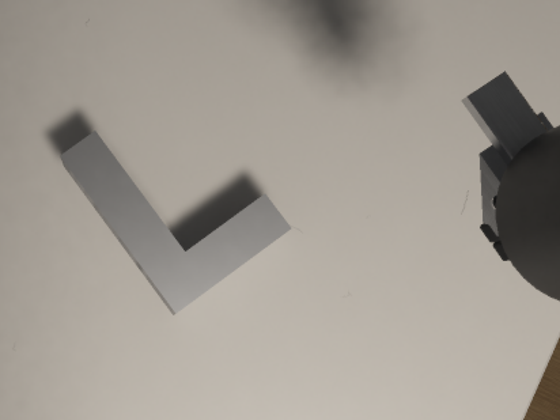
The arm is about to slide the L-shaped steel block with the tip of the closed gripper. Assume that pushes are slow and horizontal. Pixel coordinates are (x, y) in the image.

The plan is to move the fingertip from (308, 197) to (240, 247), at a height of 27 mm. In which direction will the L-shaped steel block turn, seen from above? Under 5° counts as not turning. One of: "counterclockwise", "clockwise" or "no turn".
clockwise
